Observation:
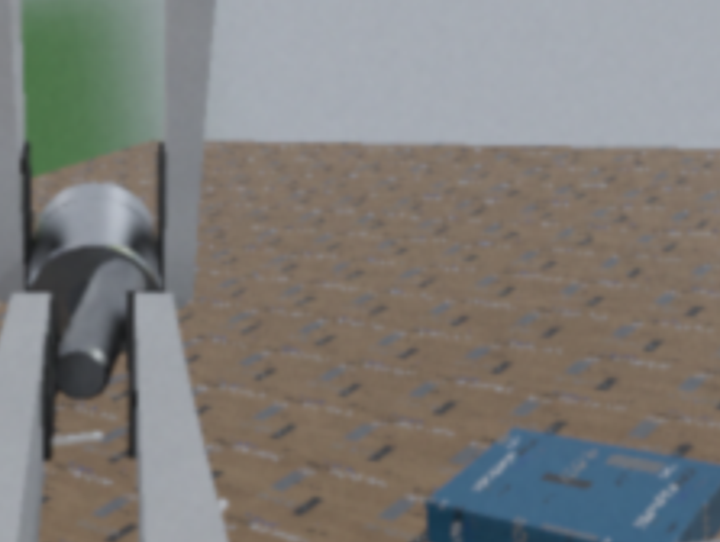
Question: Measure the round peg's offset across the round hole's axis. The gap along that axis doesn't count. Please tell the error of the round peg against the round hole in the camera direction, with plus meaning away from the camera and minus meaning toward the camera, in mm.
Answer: -8 mm
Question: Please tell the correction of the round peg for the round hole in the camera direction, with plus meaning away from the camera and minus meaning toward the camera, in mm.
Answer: +8 mm
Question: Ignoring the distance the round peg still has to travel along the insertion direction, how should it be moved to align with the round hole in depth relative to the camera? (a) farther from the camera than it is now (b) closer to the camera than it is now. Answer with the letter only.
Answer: a
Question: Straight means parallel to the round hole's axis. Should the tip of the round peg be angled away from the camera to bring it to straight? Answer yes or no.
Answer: no
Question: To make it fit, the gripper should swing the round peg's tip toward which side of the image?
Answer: Left
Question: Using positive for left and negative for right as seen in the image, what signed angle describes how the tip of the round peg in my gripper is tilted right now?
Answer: -8.6°
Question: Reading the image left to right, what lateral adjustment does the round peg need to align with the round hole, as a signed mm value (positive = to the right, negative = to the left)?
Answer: -4 mm
